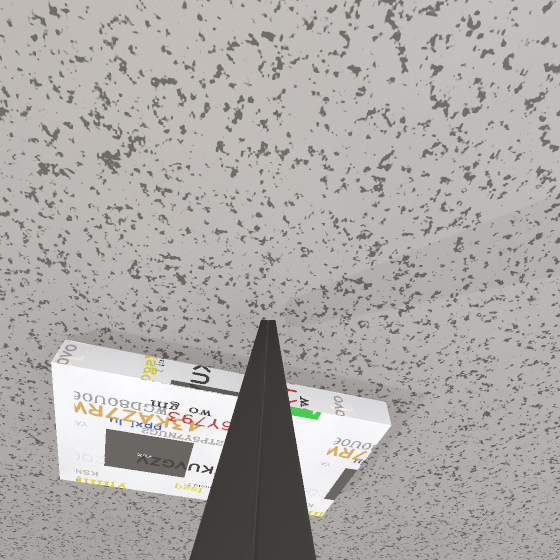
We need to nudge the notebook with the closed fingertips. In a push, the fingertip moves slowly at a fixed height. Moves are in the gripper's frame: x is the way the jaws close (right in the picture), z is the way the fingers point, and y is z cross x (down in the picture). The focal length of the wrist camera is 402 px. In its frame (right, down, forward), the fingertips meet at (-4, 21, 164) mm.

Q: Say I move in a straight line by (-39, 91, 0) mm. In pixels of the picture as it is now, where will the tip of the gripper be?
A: (206, 454)

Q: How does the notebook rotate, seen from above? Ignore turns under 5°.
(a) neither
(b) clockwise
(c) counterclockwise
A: a

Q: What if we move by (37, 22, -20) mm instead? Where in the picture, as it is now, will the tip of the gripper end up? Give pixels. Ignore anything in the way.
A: (363, 404)
